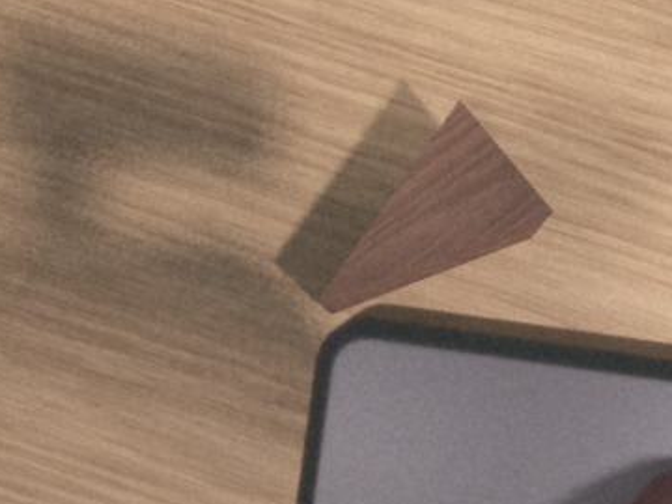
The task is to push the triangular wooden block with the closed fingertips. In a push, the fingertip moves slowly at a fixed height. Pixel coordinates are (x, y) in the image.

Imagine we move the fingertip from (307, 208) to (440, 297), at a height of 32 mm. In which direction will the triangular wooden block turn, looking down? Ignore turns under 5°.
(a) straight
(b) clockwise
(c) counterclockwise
c
